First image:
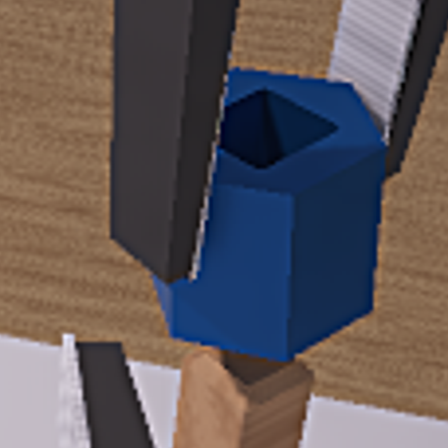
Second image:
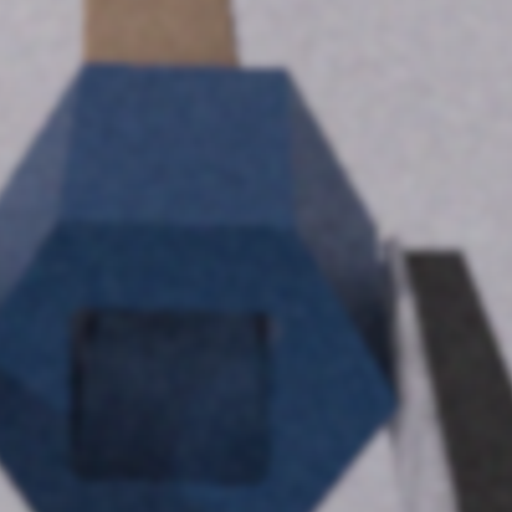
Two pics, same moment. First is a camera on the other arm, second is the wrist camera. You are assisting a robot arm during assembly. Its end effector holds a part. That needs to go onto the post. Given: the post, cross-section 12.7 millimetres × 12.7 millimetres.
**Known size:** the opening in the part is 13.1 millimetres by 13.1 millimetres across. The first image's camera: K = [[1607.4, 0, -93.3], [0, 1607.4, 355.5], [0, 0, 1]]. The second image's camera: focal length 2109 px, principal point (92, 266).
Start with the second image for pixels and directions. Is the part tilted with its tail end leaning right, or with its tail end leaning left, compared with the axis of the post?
left
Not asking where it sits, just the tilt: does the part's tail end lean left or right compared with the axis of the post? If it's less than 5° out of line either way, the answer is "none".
none
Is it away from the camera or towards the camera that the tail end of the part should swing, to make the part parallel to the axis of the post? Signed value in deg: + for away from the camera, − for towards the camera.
5
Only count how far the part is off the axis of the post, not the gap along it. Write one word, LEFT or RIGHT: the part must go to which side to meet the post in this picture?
LEFT
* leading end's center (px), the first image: (257, 291)
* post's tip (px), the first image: (249, 355)
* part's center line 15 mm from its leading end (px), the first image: (260, 195)
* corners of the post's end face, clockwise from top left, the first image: (192, 349), (251, 319), (307, 362), (247, 393)
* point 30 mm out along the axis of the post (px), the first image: (279, 166)
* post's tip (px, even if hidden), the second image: (161, 169)
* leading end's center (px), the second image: (180, 219)
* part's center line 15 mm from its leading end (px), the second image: (175, 322)
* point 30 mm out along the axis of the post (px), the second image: (174, 401)
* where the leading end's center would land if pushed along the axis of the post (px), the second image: (176, 155)
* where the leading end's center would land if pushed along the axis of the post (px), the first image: (249, 347)
